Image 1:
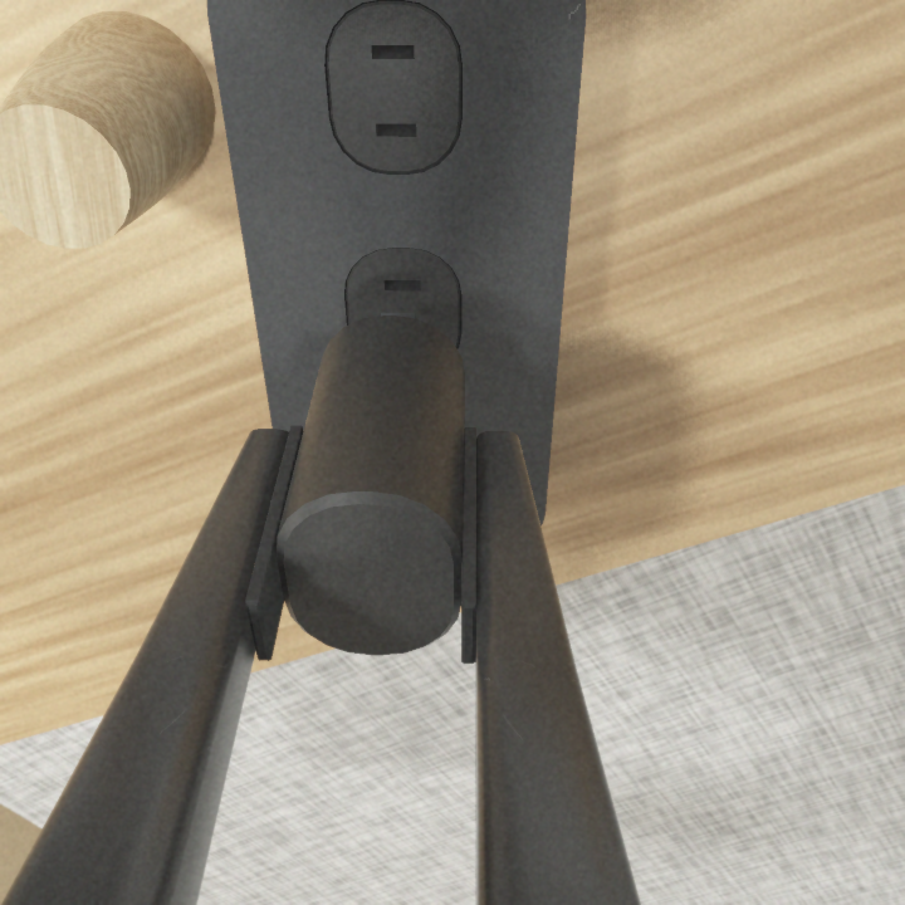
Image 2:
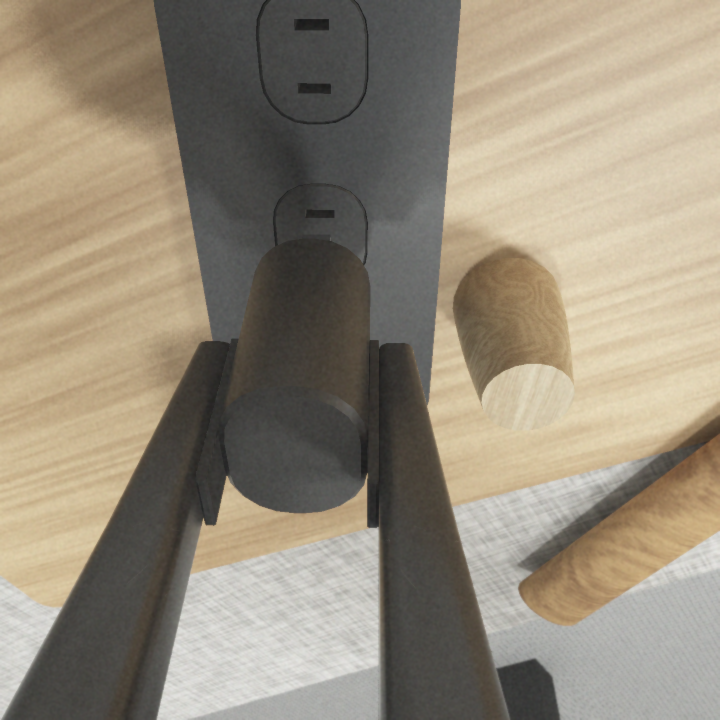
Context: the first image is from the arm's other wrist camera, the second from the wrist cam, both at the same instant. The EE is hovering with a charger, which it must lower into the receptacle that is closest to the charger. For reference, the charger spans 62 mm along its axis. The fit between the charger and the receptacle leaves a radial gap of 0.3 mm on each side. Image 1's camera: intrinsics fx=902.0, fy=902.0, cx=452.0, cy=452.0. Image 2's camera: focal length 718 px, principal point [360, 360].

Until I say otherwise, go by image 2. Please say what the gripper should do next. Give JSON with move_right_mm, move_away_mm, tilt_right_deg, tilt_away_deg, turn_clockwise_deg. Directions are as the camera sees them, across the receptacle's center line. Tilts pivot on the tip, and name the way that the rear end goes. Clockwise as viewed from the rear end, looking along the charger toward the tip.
{"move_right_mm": 0.0, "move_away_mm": 0.3, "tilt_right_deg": 0, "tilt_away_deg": 0, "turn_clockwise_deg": 0}
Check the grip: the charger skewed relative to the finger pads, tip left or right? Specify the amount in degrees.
0°
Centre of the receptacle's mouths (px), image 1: [403, 314]
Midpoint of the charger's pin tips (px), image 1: [400, 345]
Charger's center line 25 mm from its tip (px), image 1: [390, 423]
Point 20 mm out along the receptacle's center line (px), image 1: [396, 369]
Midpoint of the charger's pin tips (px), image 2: [318, 260]
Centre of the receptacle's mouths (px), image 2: [320, 237]
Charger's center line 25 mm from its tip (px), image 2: [310, 325]
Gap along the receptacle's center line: 11.0 mm
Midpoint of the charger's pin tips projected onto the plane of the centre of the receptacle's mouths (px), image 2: [320, 236]
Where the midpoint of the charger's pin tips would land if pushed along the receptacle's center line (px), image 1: [403, 316]
